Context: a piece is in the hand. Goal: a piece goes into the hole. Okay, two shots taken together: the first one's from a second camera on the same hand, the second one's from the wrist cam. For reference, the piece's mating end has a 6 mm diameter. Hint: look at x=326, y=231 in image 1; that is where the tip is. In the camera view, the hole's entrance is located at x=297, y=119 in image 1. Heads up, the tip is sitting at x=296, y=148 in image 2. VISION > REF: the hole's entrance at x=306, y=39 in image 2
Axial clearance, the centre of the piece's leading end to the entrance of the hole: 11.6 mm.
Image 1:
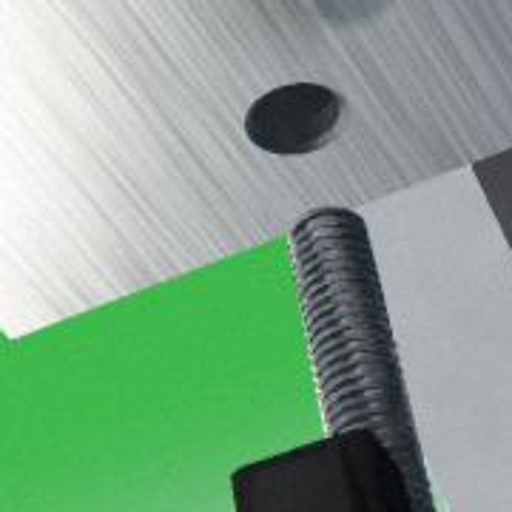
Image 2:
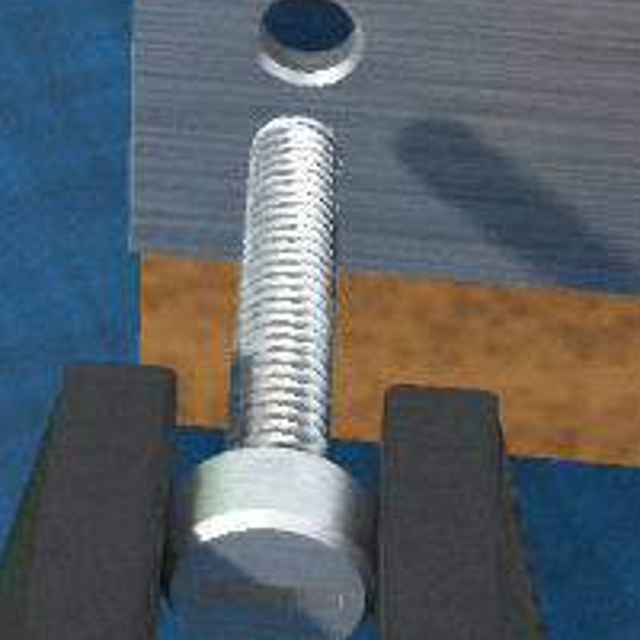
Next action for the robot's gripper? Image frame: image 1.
It's lined up and straight, so push it straight in.
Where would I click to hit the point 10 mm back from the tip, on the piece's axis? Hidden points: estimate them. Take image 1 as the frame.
x=349, y=338
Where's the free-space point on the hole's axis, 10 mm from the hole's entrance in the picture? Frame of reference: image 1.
x=319, y=216
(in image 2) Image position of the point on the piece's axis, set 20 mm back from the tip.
x=281, y=370
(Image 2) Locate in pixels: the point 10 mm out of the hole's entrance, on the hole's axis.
x=297, y=130
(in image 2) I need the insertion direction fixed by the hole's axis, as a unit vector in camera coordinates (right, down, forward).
[0.09, -0.51, 0.85]
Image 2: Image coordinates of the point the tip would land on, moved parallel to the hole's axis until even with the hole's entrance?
x=306, y=42
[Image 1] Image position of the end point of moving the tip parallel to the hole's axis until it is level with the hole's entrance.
x=300, y=118
